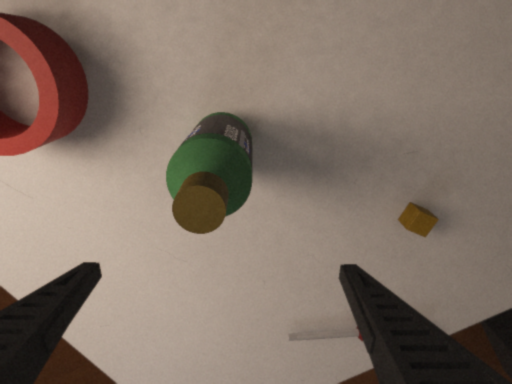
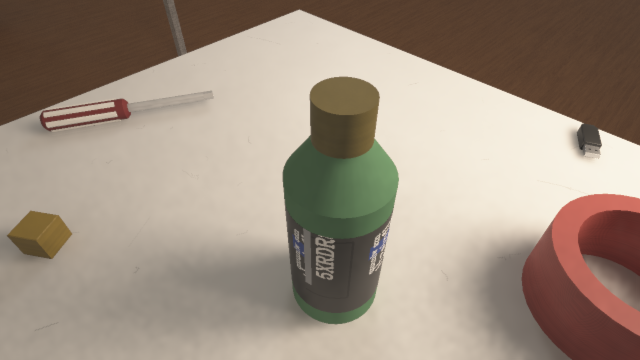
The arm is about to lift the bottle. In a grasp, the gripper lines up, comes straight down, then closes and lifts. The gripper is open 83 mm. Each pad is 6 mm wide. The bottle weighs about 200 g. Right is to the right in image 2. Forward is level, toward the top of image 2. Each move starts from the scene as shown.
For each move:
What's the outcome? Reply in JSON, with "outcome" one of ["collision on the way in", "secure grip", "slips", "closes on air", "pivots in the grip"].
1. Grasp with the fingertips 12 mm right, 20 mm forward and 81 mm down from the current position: {"outcome": "slips"}
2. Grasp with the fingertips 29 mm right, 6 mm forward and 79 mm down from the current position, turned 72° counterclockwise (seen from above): {"outcome": "slips"}
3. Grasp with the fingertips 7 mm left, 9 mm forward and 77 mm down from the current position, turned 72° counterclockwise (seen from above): {"outcome": "closes on air"}
